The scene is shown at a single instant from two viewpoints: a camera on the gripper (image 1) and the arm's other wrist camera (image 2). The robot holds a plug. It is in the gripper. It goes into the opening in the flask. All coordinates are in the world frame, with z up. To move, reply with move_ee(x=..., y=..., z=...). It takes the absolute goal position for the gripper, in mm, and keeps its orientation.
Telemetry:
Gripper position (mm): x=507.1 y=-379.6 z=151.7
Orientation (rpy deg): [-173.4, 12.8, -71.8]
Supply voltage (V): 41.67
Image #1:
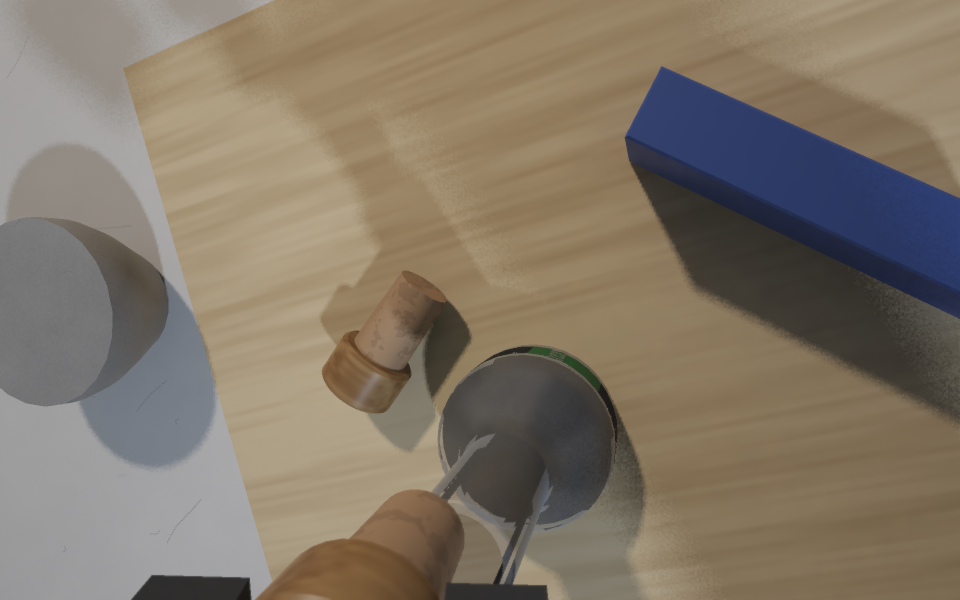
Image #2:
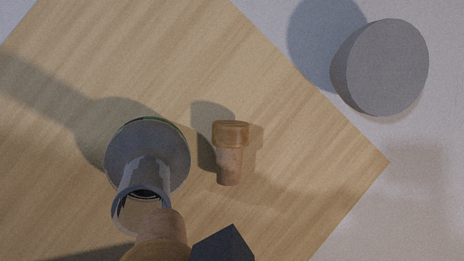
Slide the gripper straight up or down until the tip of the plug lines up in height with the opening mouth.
move_ee(x=507.1, y=-379.6, z=145.0)
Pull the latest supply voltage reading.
41.67 V
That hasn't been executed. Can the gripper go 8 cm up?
move_ee(x=507.1, y=-379.6, z=231.7)
